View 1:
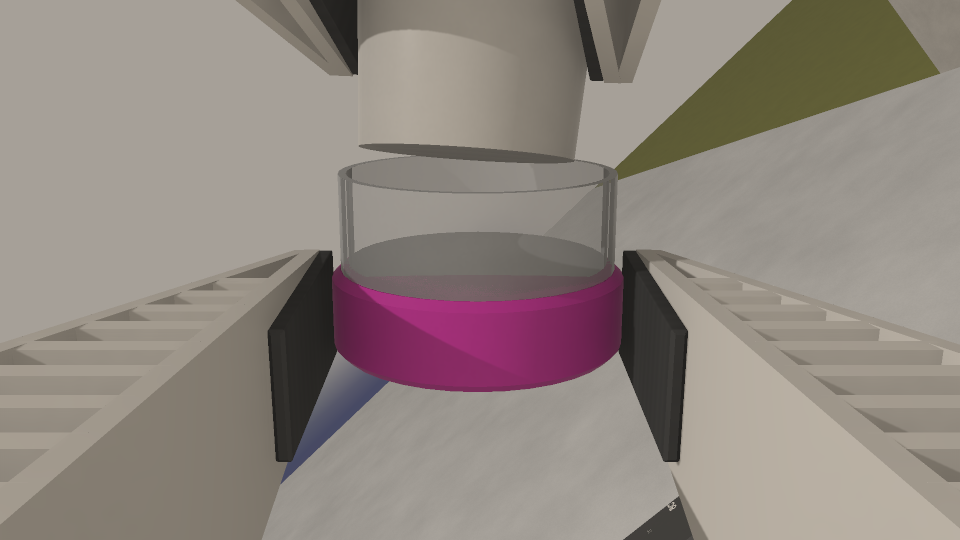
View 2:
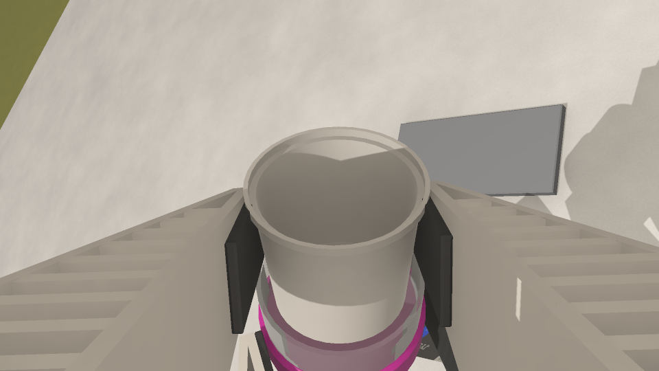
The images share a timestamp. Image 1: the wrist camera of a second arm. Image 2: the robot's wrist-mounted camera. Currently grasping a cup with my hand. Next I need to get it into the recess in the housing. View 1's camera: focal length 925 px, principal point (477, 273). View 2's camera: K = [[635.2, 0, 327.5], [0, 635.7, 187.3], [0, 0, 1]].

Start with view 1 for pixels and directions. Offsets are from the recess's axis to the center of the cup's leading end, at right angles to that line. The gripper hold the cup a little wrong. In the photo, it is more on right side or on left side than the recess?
Left side

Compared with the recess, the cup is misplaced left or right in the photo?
Left

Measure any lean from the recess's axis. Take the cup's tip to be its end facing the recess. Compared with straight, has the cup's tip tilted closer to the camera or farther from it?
Closer to the camera.

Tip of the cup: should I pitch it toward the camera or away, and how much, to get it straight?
Away, 10°

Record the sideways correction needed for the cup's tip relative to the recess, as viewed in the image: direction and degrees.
Right, 4°

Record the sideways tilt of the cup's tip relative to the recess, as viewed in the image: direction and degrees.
Left, 4°

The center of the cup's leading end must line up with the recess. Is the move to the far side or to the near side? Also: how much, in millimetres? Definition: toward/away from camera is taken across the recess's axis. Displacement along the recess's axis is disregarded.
far side, 5 mm

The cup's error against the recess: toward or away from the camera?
Toward
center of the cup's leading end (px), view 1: (466, 154)
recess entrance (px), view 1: (477, 170)
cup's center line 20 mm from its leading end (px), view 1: (475, 21)
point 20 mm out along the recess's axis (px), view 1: (477, 40)
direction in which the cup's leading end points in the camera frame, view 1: [-0.07, 1.00, 0.07]
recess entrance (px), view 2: (339, 275)
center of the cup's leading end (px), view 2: (340, 288)
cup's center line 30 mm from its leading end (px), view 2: (336, 200)
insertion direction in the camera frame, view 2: [0.04, 0.61, 0.79]
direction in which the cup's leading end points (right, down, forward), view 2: [0.04, 0.75, 0.66]
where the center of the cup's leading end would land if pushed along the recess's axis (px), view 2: (340, 294)
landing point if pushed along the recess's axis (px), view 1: (466, 175)

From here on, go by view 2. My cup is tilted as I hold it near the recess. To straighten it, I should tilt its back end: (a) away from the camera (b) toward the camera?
b
